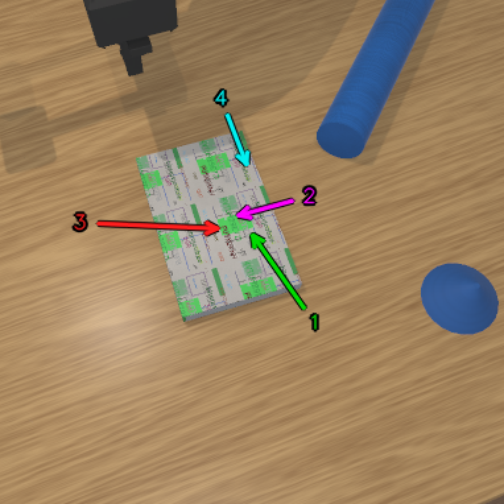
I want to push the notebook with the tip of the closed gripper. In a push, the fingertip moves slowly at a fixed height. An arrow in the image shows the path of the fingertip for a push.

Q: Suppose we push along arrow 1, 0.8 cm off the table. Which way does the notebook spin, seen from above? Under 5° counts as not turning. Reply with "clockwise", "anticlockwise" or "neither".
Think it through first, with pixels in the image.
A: The push goes from [303, 307] to [252, 235].
In the image, it goes mostly up.
The center of mass is at [214, 220].
The push's line passes right of the center of mass.
Pushing up, right of the center of mass, turns it counterclockwise.
Answer: anticlockwise
